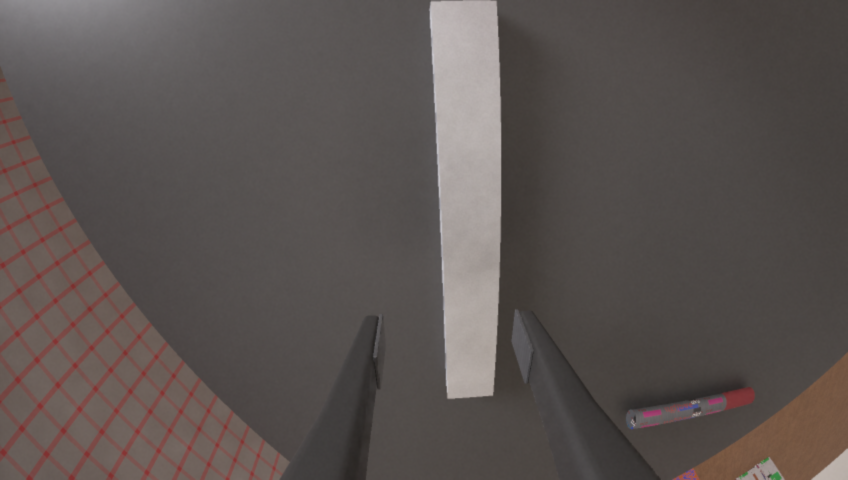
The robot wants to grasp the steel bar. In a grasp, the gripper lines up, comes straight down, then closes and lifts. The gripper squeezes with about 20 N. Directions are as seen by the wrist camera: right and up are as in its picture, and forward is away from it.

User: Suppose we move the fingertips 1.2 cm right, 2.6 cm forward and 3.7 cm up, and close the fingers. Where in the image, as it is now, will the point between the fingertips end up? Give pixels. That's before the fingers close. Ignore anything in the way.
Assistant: [470, 241]

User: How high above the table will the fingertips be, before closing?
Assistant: 1.7 cm

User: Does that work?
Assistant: Yes.

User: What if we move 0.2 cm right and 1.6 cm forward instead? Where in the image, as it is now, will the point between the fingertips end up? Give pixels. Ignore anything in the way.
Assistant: [452, 321]

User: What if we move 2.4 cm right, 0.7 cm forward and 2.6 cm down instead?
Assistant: [500, 377]

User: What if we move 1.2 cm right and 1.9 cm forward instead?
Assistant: [471, 319]

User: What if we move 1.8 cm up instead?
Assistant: [449, 285]

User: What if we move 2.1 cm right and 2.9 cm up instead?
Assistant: [500, 259]

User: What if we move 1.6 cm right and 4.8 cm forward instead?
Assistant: [472, 308]
